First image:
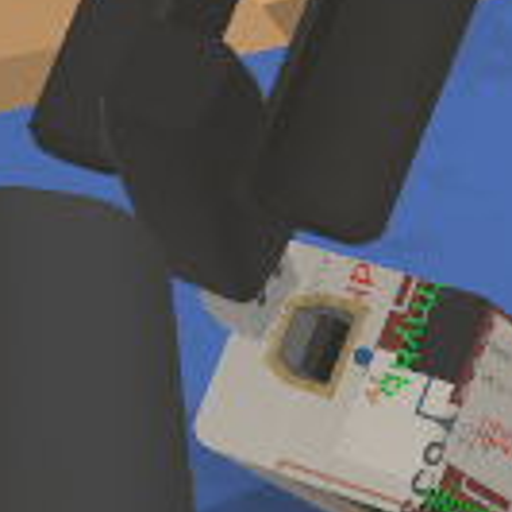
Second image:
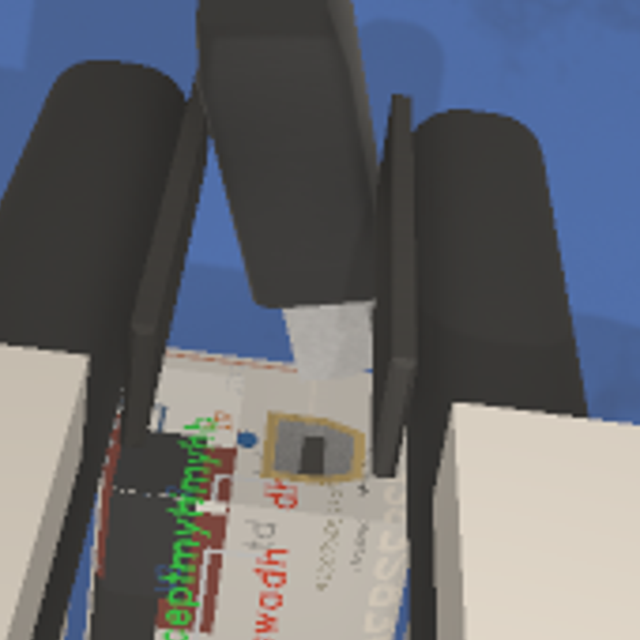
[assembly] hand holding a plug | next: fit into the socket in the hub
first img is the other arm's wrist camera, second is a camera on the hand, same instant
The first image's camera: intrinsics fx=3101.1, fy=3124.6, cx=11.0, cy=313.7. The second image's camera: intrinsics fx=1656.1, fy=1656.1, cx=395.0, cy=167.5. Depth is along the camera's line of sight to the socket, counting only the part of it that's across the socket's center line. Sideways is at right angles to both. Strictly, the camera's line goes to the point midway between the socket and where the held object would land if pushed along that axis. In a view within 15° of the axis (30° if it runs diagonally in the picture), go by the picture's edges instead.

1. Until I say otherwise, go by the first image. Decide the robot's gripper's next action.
Tilt the plug's back end 18.1 deg toward the bottom of the picture and 12.0 deg away from the viewer, pivoting on its tip. Move the plug 1 mm toward the viewer. Then guide it straight in.
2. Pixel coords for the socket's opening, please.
(313, 341)
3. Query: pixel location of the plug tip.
(248, 299)
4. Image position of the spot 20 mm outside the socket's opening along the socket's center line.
(216, 279)
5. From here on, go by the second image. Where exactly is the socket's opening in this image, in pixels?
(314, 449)
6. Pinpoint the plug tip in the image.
(340, 347)
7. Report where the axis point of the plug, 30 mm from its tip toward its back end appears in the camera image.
(290, 109)
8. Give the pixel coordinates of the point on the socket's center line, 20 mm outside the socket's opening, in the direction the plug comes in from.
(342, 277)
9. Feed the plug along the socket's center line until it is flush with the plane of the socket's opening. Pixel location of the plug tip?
(323, 452)
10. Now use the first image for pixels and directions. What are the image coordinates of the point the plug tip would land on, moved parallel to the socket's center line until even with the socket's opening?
(307, 337)
